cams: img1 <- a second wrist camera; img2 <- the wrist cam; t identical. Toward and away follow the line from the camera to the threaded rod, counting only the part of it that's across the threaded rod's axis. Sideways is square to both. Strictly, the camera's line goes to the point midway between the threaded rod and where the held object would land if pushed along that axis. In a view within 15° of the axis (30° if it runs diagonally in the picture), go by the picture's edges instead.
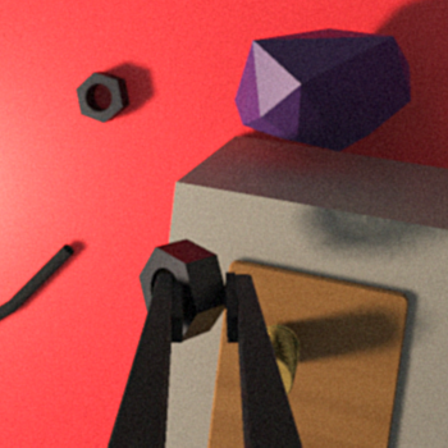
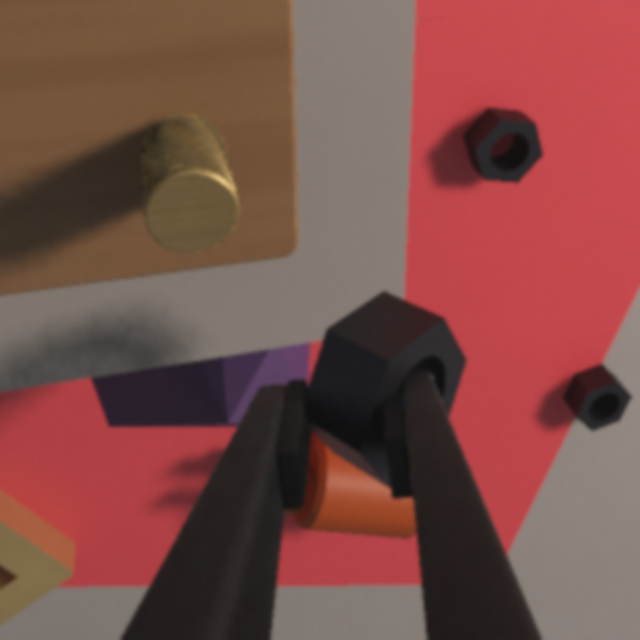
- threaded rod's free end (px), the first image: [269, 379]
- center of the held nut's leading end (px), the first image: [199, 283]
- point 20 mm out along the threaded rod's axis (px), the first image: [256, 425]
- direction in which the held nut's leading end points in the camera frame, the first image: [0.74, -0.02, 0.67]
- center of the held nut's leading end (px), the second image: [356, 369]
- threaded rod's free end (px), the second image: [192, 214]
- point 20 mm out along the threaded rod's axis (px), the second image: [207, 310]
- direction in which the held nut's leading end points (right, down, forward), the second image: [-0.76, -0.21, 0.62]
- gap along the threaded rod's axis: 6.2 mm
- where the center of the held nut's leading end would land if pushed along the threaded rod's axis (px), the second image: [345, 340]
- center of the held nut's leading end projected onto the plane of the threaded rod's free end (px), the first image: [204, 274]

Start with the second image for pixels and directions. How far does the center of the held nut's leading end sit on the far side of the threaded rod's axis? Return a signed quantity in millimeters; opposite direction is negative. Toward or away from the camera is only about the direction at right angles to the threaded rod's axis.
26.3

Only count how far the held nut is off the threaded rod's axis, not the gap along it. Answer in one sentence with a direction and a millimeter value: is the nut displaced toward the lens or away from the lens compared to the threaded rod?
It is displaced 26.3 mm away from the lens.

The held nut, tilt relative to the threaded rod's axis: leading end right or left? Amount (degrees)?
34.2° left

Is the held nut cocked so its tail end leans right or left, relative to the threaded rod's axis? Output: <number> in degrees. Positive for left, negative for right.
-34.2

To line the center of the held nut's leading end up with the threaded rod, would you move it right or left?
left

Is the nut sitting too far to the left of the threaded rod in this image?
No
